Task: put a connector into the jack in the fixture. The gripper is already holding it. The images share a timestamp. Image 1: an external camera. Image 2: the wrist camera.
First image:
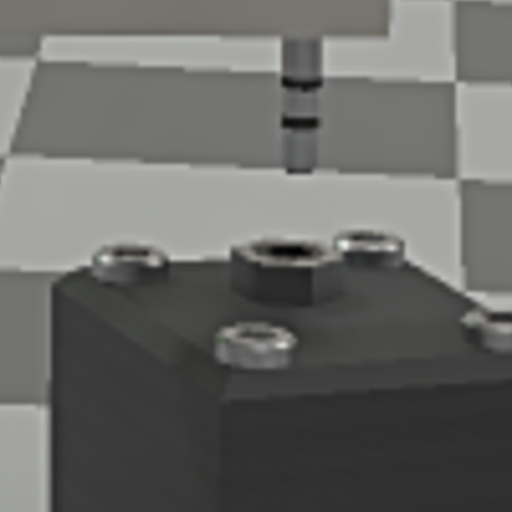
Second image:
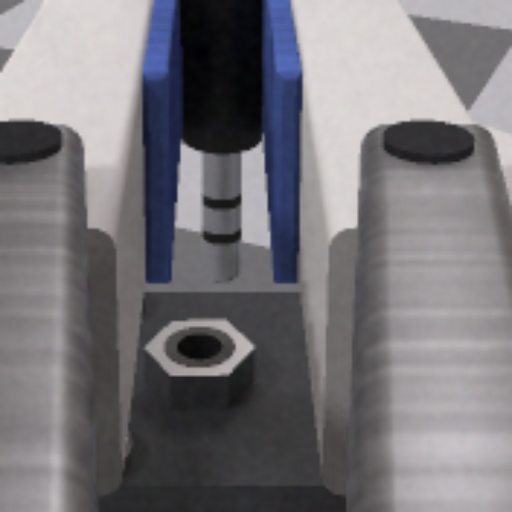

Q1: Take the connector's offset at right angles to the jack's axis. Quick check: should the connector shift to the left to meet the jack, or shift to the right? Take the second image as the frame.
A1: It should shift to the left.
